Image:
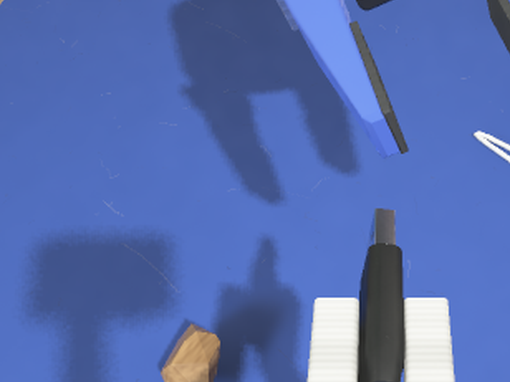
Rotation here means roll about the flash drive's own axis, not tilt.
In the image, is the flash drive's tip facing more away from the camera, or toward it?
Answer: Away

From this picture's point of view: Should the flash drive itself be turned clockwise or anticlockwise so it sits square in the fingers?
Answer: Anticlockwise
